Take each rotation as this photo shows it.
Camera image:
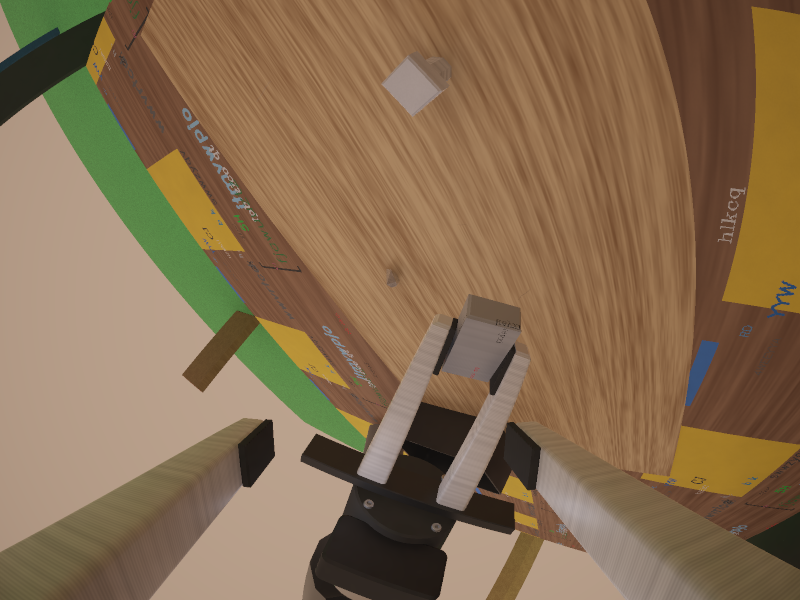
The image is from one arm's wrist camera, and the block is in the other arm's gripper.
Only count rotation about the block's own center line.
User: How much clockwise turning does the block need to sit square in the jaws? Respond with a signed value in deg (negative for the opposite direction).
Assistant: 7

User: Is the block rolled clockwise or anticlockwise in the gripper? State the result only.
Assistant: Anticlockwise
